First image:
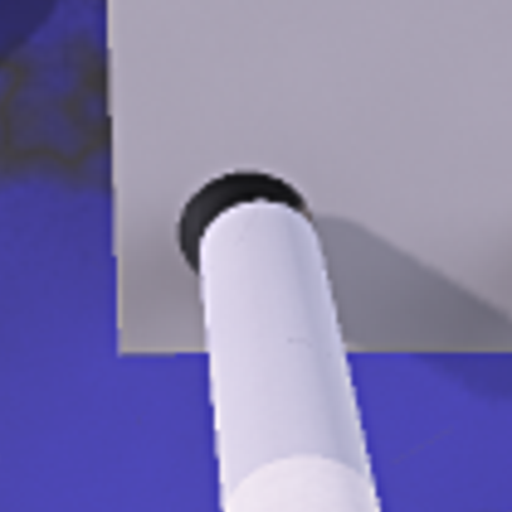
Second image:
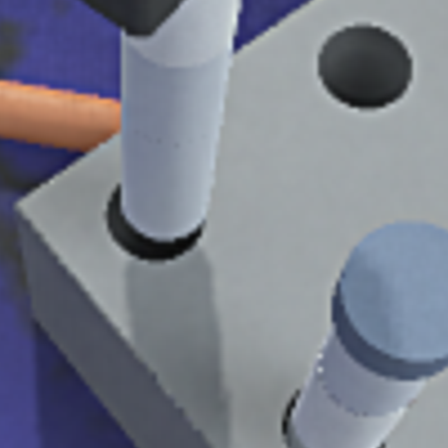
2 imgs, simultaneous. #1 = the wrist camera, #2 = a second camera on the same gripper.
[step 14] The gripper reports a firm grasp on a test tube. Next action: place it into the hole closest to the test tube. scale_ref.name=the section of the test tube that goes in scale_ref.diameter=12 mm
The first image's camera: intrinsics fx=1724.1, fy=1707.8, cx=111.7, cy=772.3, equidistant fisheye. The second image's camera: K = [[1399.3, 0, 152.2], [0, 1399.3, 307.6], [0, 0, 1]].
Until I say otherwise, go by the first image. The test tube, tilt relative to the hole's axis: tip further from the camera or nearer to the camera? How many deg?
0°
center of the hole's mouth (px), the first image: [246, 232]
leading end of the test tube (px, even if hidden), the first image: [259, 250]
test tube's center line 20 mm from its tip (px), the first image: [275, 347]
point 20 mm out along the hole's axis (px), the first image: [260, 324]
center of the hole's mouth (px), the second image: [155, 215]
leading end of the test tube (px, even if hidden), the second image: [164, 201]
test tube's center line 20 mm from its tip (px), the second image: [169, 134]
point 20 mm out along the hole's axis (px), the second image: [159, 152]
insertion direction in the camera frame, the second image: [-0.02, 0.33, 0.94]
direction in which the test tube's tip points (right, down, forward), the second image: [-0.02, 0.33, 0.94]
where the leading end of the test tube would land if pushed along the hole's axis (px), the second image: [163, 217]
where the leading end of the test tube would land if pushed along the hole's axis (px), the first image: [255, 227]
